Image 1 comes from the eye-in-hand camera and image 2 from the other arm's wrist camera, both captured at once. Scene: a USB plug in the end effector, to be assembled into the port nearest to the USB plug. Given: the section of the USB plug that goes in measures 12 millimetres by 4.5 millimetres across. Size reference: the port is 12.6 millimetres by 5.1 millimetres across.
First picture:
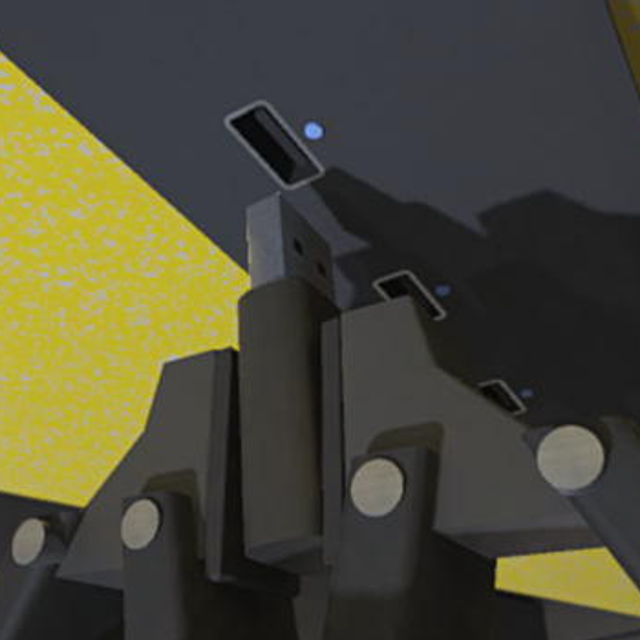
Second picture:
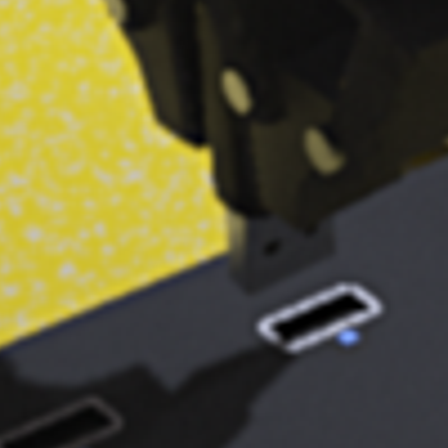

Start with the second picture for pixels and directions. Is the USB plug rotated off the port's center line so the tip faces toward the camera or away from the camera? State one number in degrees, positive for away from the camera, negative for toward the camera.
6.0

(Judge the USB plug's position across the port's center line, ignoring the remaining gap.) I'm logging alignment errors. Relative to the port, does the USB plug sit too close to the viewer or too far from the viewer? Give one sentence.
It sits too close to the viewer.

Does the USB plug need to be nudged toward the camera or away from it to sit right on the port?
Away from it

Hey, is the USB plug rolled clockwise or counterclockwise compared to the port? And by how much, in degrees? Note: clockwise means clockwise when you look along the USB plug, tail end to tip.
clockwise, 2.1°

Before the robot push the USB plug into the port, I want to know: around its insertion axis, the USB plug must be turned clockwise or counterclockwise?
Counterclockwise
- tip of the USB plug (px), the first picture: (290, 225)
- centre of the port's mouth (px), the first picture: (276, 147)
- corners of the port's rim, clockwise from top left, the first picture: (227, 120), (262, 102), (321, 172), (287, 187)
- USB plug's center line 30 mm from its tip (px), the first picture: (308, 464)
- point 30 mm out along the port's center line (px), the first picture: (260, 359)
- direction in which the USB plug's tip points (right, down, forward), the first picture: [-0.07, -0.85, 0.51]
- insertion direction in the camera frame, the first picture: [0.03, -0.83, 0.56]
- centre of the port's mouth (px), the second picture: (320, 317)
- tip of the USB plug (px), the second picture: (282, 266)
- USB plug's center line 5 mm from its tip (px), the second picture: (280, 232)
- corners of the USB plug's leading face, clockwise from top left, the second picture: (228, 278), (314, 235), (337, 255), (250, 299)
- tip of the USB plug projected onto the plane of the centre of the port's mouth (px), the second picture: (283, 328)
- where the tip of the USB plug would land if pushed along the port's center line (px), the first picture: (292, 174)
